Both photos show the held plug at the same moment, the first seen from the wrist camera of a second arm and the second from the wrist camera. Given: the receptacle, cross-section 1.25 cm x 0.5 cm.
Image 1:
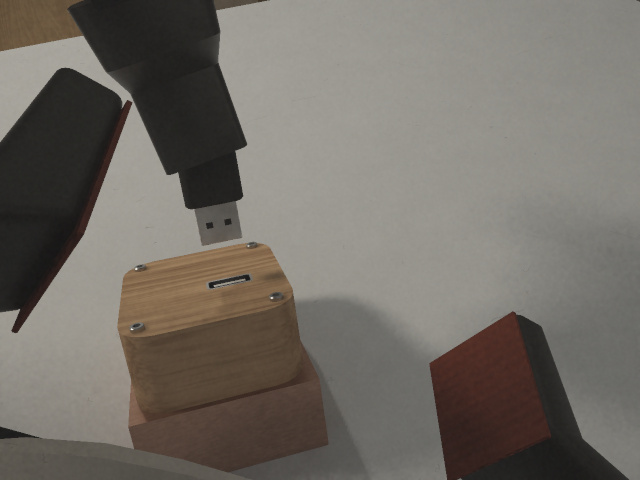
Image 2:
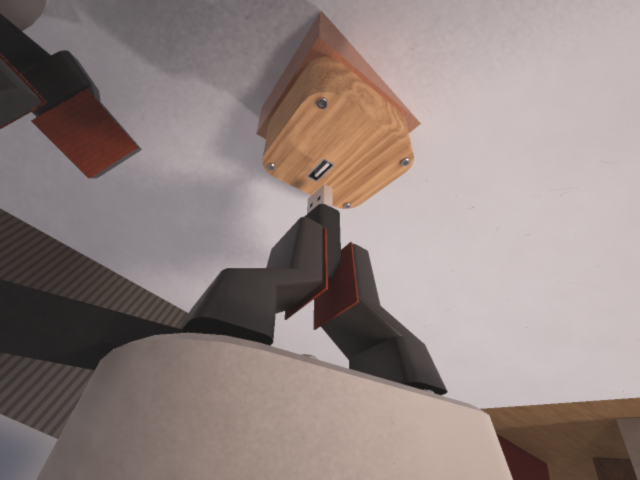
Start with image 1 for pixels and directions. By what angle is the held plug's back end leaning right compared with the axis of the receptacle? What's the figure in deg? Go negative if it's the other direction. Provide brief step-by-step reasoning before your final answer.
Tip at [221, 239]
20 mm back along its center line: [208, 173]
If it were straight, that would be at [209, 173]
The difference has a component of 0.4 px left
At about 3.59 px/mm, that's 0.4 / 3.59 = 0.1 mm
Its back end leans asin(0.1 / 20) = 0° that way
Answer: 0
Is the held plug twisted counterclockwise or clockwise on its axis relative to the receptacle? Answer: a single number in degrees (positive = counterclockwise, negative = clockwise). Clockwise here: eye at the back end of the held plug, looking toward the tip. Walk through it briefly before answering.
Across its tip, its midline runs from [201, 244] to [241, 235]
Matched to the receptacle, that would run from [201, 244] to [241, 235]
So it's rolled about 0°
Answer: 0
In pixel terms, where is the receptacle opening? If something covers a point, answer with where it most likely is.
[229, 281]
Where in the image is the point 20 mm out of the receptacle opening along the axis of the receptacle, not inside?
[217, 218]
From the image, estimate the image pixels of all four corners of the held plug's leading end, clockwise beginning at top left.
[200, 241], [240, 233], [242, 238], [201, 246]
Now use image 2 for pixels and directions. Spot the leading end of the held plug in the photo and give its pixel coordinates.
[319, 193]
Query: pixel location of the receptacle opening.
[320, 170]
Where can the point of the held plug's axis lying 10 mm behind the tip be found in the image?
[319, 212]
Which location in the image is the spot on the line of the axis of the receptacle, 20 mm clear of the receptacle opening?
[319, 205]
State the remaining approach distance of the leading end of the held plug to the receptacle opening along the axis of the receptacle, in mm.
13.5 mm
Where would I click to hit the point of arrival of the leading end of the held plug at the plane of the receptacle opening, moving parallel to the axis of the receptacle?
[320, 170]
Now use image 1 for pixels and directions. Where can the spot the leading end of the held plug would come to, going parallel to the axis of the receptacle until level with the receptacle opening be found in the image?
[229, 281]
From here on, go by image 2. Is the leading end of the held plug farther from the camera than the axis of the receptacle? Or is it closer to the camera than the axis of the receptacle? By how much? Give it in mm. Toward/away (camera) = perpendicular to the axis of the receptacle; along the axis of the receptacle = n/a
0.0 mm
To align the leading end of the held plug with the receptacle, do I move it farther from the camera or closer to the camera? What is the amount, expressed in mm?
0.0 mm
